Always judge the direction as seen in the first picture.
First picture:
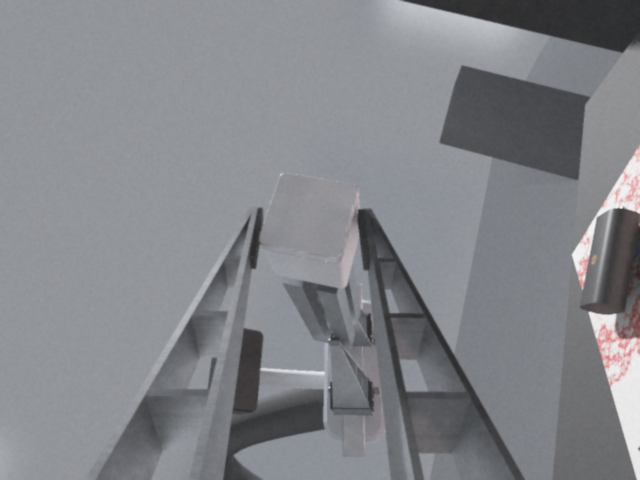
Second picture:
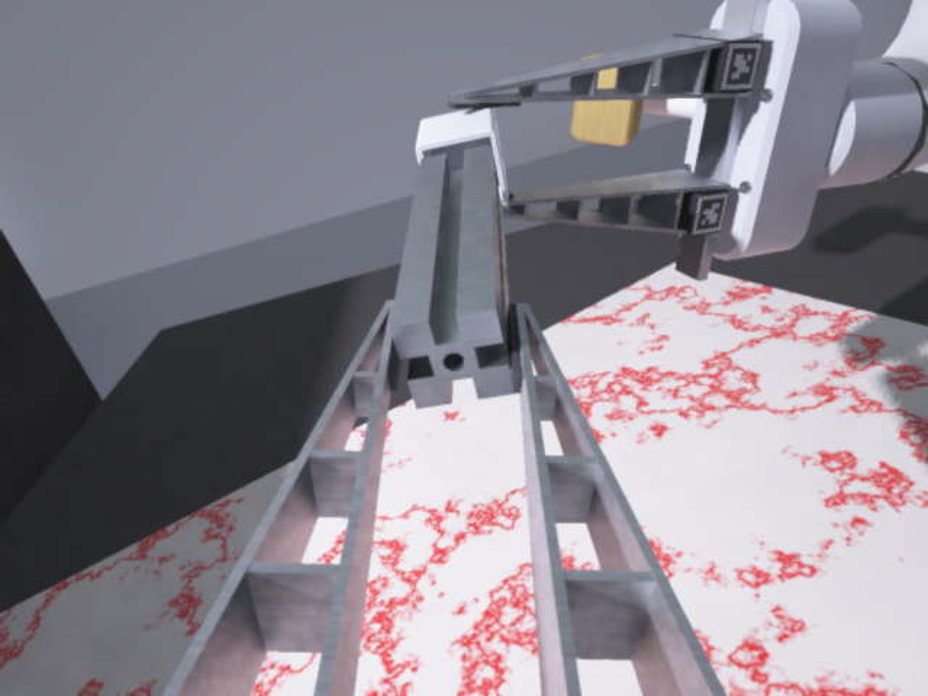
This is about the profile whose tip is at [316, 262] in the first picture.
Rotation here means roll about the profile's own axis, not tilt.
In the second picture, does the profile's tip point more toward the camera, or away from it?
away
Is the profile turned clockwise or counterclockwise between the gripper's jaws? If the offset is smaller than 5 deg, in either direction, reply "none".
clockwise
